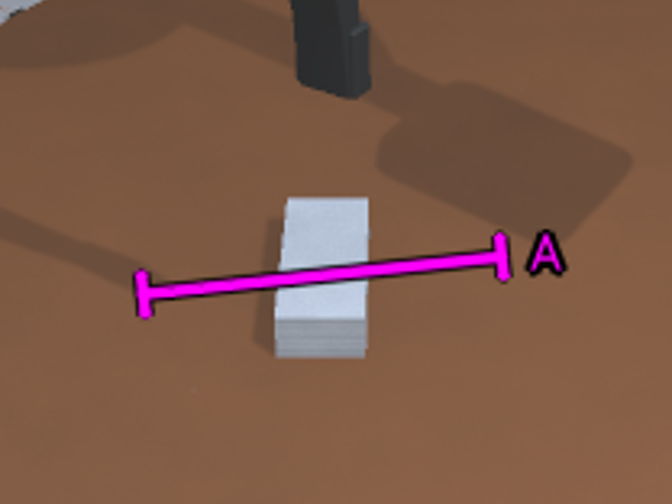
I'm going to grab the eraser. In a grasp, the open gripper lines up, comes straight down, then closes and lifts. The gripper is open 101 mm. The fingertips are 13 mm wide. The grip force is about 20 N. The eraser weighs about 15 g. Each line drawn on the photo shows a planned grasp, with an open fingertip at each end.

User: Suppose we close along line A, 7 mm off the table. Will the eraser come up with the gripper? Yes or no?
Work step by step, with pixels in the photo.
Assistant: Open fingertips: (143, 294) and (501, 256)
Way in: clear.
The fingers overlap it by 6 mm from their tips.
Width at the pads: 26 mm
Once gripped, the pads press on it head-on.
Weight: about 15 g
Center of mass: (324, 274), 2 mm horizontally from the middle of where it's gripped
The pads can hold that.
Answer: Yes
